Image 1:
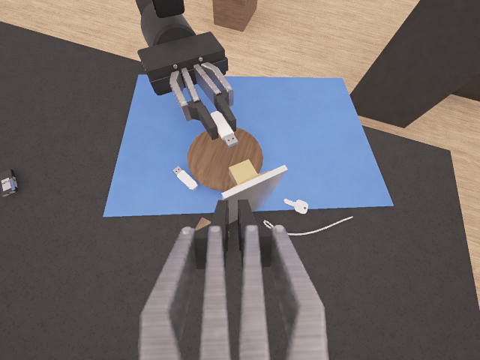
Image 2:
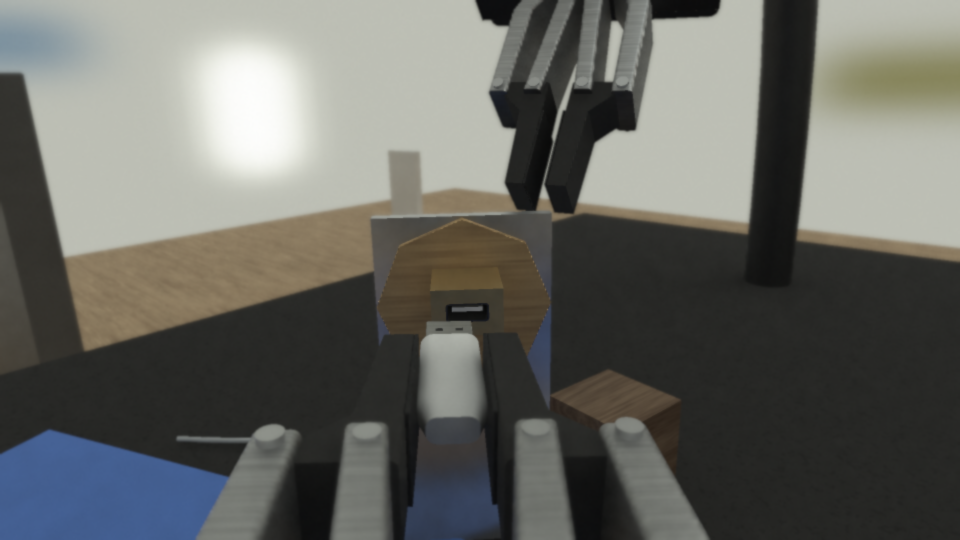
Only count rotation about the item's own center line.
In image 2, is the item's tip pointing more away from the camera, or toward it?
Away
